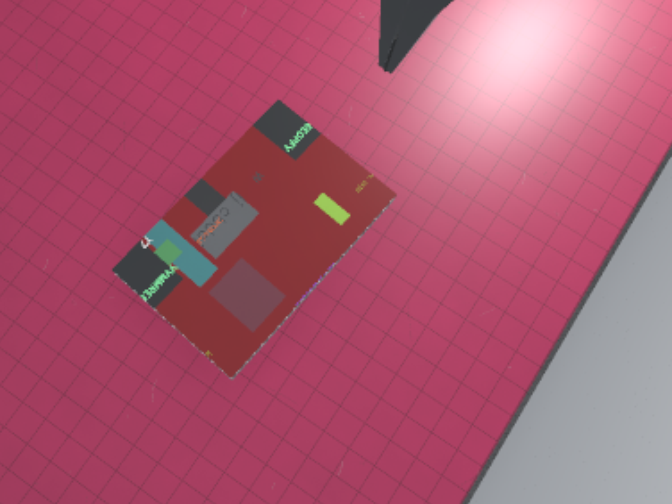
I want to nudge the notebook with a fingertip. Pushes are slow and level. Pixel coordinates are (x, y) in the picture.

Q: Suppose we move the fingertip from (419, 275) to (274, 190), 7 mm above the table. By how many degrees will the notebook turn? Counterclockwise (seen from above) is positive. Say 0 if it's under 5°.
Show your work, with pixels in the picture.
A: In the picture, it goes mostly left.
The center of mass is at (255, 235).
The push's line passes above the center of mass.
Pushing left, above the center of mass, turns it counterclockwise.
Answer: 28
